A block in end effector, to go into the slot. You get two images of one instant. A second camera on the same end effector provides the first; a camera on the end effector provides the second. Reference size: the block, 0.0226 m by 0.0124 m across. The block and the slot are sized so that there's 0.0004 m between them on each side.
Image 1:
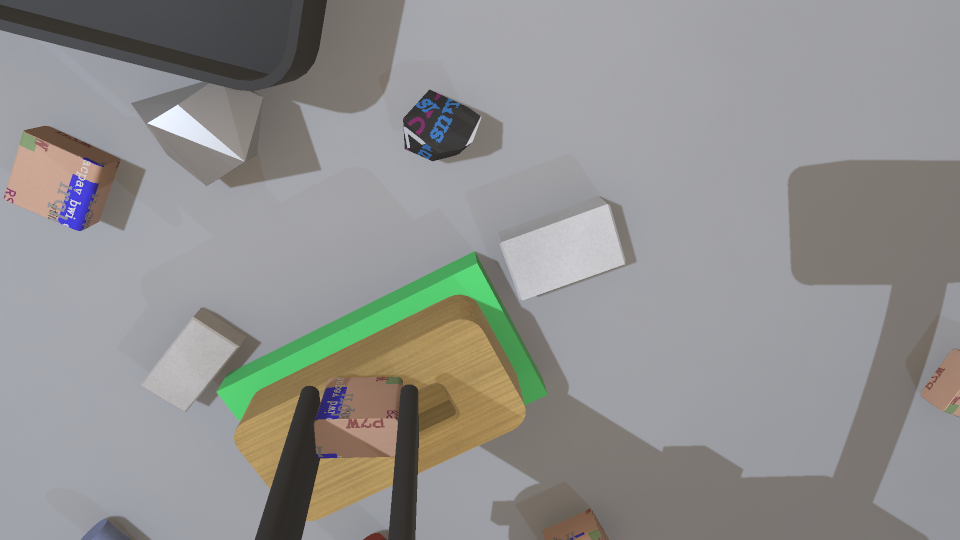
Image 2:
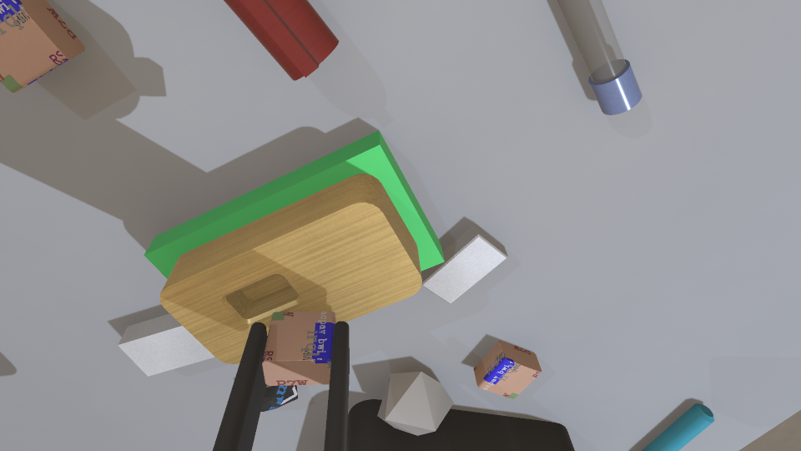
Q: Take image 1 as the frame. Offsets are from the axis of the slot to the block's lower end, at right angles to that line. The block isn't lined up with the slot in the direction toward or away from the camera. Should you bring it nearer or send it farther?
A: Farther
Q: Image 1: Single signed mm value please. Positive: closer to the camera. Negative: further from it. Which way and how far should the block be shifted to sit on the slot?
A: -8
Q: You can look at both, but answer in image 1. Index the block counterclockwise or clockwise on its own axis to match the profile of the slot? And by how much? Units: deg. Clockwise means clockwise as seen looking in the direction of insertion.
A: 28 deg counterclockwise
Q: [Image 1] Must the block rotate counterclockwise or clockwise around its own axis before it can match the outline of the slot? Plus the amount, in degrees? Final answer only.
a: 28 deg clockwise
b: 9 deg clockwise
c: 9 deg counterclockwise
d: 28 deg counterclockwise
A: d
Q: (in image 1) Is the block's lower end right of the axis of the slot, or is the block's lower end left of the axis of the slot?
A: Left
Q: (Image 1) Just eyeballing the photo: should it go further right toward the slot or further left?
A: It should go further right.
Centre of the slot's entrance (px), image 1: (415, 415)
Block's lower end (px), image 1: (366, 394)
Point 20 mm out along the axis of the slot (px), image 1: (414, 456)
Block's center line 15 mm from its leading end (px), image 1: (360, 423)
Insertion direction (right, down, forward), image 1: [-0.07, -0.35, 0.93]
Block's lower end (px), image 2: (305, 323)
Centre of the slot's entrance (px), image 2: (261, 299)
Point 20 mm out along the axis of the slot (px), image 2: (250, 342)
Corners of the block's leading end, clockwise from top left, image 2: (271, 311), (335, 310), (336, 335), (275, 336)
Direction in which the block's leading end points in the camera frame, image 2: [-0.06, -0.57, 0.82]
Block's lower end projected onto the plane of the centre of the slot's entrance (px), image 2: (305, 318)
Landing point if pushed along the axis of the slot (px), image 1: (366, 390)
